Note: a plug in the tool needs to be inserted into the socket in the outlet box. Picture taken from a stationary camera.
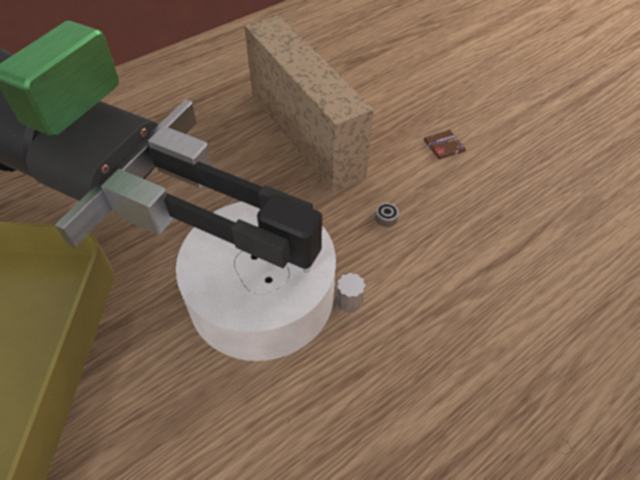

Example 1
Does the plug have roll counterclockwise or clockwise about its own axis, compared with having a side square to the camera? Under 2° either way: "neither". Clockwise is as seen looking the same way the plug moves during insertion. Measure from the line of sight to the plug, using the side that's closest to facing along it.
Clockwise

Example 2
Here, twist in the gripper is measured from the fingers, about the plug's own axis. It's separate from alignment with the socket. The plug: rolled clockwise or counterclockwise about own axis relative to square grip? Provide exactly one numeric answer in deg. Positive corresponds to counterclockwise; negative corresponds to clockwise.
0

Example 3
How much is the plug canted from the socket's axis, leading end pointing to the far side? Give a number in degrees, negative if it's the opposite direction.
0

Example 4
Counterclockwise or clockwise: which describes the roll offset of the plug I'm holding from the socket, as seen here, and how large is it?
Counterclockwise, 33°.

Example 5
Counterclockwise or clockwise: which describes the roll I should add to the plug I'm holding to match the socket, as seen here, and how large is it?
Clockwise, 33°.

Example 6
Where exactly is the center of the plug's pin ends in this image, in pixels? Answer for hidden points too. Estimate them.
(292, 264)

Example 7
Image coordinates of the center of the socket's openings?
(261, 268)

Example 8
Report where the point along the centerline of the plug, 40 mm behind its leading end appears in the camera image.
(290, 222)

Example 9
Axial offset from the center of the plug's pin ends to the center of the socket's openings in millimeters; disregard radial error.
2.0 mm

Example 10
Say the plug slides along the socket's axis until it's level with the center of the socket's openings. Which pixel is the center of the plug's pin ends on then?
(292, 265)

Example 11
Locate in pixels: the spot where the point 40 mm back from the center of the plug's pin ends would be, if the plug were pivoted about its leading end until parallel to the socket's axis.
(289, 222)

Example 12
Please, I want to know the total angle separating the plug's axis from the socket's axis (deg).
0°
